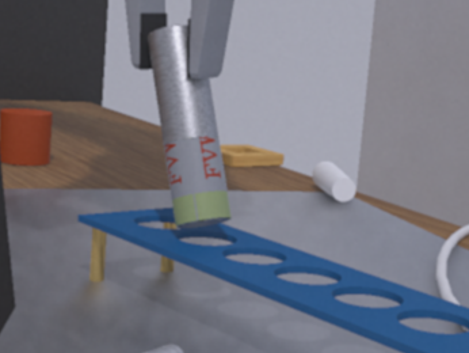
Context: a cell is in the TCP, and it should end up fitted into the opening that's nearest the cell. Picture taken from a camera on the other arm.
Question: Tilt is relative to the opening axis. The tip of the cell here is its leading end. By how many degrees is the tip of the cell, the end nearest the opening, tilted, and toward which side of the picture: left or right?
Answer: 13° to the right
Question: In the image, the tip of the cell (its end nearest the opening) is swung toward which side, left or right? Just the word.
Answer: right
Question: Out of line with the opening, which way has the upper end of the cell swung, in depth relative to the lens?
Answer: Away from the lens
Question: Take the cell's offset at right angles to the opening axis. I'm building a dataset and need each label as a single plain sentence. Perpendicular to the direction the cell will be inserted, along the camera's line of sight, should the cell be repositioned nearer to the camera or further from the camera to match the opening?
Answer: It should be repositioned further from the camera.
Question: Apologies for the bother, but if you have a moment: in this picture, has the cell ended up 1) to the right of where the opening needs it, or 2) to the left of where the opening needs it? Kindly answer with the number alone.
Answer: 2
